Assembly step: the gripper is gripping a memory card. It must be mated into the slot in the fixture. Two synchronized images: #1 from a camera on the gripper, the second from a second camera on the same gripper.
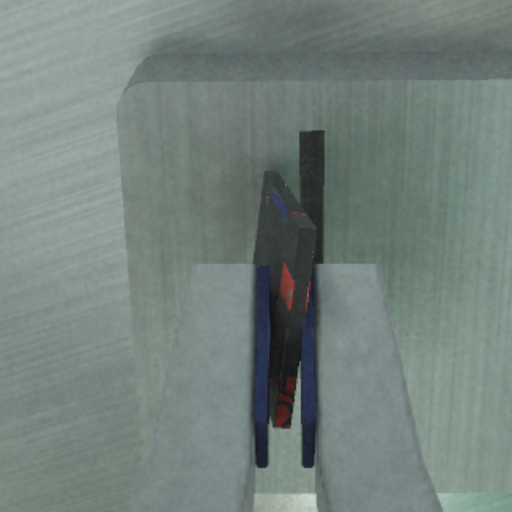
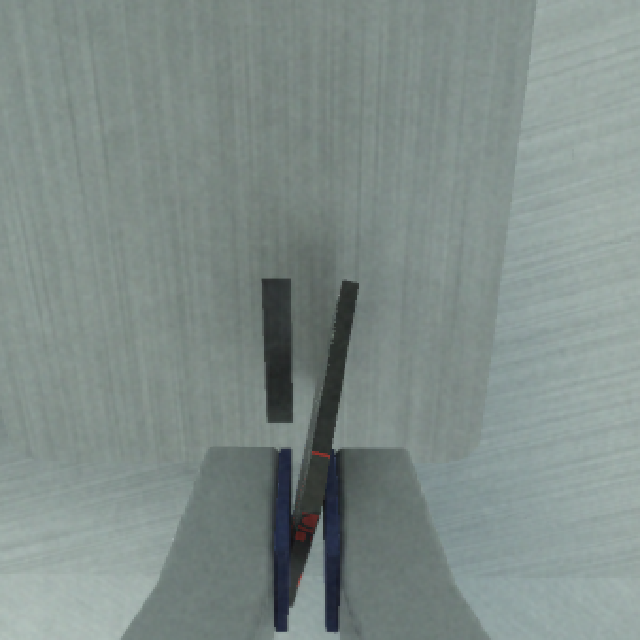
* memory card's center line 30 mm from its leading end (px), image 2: (299, 547)
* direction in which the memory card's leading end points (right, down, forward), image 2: [0.17, -0.73, 0.67]
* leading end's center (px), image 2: (336, 338)
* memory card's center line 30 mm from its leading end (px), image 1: (292, 323)
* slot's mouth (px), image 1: (311, 207)
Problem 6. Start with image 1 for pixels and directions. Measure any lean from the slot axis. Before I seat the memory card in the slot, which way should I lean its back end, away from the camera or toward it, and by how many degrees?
Away from the camera, by 13 degrees.
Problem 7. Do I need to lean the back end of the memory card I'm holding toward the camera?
No.
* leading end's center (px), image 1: (261, 247)
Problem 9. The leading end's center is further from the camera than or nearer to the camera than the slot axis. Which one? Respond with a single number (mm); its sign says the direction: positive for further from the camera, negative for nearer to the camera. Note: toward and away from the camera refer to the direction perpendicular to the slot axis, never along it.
5.3
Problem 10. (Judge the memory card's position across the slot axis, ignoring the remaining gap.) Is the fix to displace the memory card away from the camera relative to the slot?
No
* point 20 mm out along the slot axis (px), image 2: (273, 459)
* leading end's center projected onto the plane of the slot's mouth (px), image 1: (261, 237)
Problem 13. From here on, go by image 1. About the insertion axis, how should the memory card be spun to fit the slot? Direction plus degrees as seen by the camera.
CCW 9°
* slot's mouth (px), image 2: (278, 354)
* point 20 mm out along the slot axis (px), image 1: (316, 278)
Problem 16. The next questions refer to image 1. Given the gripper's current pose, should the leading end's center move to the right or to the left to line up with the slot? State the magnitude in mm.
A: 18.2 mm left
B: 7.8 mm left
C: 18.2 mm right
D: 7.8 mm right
D
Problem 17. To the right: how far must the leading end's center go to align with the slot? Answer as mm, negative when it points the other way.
7.8
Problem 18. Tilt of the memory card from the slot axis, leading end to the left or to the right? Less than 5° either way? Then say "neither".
left
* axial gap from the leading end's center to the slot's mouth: 3.1 mm
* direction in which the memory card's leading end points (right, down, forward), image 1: [-0.15, -0.08, 0.99]
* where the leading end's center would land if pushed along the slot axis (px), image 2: (335, 323)
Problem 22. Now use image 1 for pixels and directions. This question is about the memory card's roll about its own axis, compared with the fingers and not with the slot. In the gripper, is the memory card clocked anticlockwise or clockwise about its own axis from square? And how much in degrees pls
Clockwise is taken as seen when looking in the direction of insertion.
clockwise, 7°
